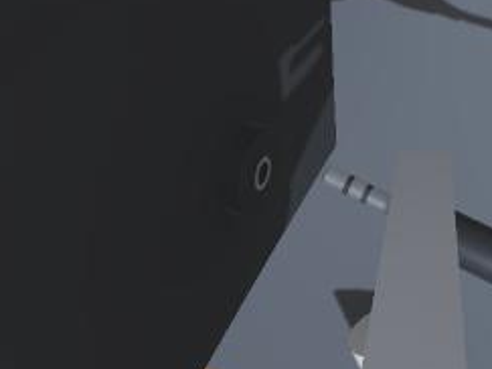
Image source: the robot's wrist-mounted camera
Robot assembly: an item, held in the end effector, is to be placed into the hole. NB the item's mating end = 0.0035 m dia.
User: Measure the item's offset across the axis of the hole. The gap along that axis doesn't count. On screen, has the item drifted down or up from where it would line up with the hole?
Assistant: Up

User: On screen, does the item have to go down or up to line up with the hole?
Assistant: Down

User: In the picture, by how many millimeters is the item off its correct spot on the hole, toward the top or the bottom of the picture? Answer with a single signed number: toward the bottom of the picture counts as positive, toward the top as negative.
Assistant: -2.6 mm

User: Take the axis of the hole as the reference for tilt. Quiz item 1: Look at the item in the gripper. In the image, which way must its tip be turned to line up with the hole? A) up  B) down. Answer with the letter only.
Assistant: B

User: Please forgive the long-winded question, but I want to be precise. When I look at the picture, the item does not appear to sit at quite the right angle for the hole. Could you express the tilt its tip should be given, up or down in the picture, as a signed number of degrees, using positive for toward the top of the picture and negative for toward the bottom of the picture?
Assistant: -12.9°

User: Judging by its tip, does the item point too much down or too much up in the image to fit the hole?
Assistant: up

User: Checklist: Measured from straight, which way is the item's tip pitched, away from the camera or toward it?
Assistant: The tip is pitched 10.4° toward the camera.

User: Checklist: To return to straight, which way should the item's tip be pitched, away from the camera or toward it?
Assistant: The tip should be pitched 10.4° away from the camera.

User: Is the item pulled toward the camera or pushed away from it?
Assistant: pulled
